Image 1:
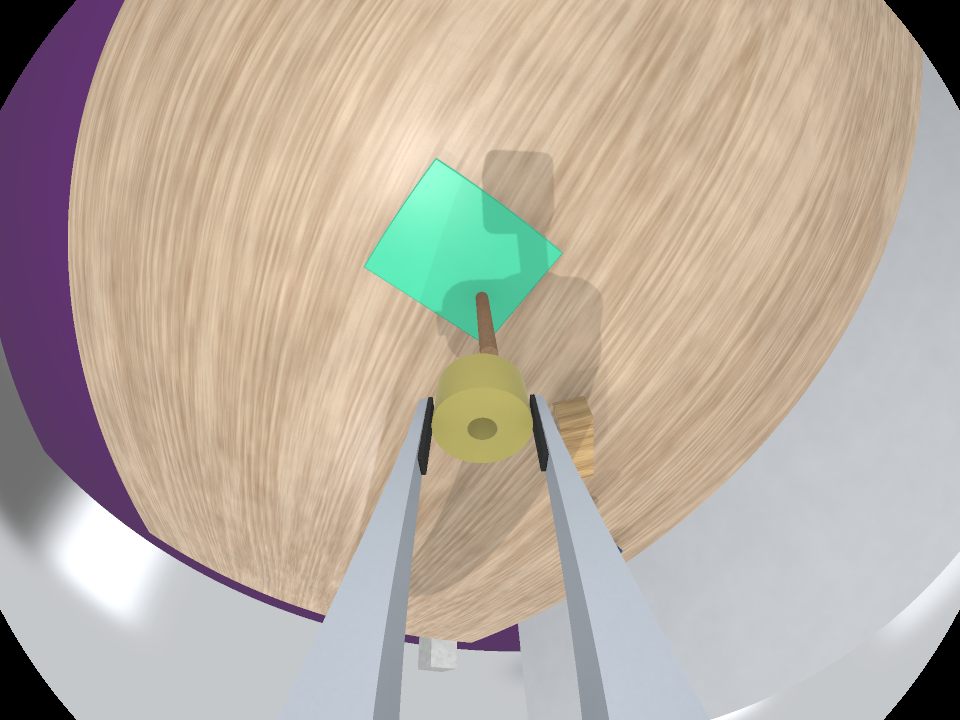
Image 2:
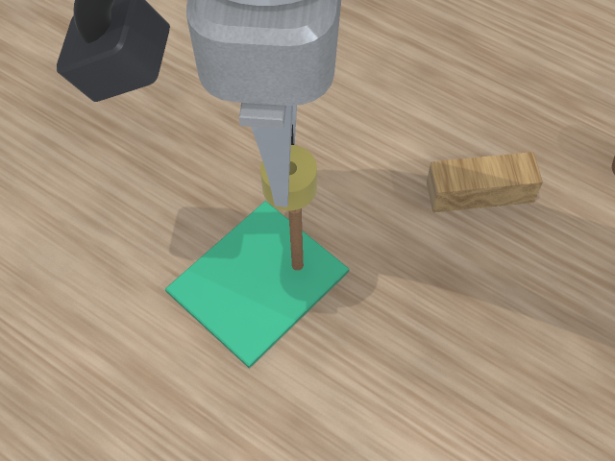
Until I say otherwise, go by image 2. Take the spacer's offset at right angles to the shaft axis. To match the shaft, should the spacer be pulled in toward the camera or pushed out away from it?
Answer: Pushed out

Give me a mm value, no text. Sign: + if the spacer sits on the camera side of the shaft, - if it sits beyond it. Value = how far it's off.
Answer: 3.8

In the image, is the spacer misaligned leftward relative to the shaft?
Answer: Yes

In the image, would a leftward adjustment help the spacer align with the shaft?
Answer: No
